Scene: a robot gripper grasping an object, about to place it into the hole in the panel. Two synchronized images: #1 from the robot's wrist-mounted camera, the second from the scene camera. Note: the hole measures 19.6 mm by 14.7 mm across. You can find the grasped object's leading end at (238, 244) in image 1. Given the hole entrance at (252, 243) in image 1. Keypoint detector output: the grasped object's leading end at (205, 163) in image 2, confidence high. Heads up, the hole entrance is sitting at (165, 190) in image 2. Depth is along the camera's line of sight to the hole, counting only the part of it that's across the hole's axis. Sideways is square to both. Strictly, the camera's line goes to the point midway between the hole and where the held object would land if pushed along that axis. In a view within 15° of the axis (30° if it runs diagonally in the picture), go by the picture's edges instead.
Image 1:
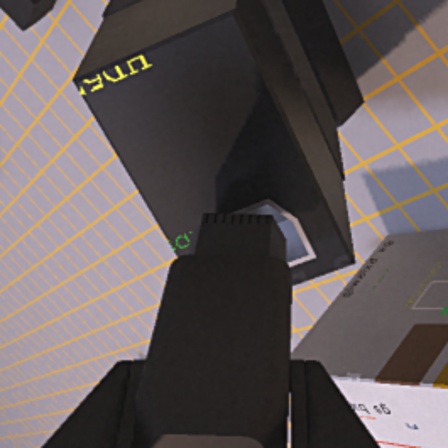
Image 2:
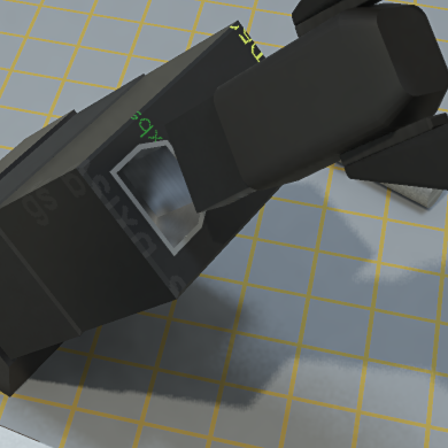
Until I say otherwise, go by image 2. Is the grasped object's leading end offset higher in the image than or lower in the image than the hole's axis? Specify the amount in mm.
higher, 1.7 mm
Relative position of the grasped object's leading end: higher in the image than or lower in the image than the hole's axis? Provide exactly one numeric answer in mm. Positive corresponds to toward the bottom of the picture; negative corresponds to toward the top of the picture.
-1.7
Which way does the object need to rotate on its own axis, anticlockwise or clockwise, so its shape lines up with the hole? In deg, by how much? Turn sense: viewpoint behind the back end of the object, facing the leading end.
anticlockwise, 24°
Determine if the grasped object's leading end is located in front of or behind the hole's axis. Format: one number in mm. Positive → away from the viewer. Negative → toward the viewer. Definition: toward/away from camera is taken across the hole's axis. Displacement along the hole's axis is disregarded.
+5.6
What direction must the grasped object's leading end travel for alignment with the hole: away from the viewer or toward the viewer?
toward
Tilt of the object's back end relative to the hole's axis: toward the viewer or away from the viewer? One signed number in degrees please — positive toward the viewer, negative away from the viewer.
-1
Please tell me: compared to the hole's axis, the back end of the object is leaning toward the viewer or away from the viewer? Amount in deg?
away, 1°
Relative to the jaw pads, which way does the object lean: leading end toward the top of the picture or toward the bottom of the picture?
down
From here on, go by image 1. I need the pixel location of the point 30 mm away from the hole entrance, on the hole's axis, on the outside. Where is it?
(249, 334)
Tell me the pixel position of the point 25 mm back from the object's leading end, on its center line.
(227, 320)
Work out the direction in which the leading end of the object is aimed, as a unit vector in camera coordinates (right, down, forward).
[0.04, -0.49, 0.87]
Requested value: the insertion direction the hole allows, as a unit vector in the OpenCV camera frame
[0.00, -0.51, 0.86]
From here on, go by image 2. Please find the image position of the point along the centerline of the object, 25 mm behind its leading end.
(284, 120)
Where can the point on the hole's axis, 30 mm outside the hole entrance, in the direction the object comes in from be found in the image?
(256, 148)
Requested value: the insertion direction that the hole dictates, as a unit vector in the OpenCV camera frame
[-0.53, 0.26, 0.81]
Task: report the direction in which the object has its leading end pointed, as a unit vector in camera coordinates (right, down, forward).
[-0.53, 0.30, 0.79]
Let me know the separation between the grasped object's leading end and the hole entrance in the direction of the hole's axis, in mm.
8.5 mm
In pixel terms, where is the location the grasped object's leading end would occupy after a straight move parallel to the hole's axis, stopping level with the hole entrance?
(181, 174)
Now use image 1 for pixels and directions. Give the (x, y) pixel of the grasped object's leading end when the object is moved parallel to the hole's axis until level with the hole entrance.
(239, 222)
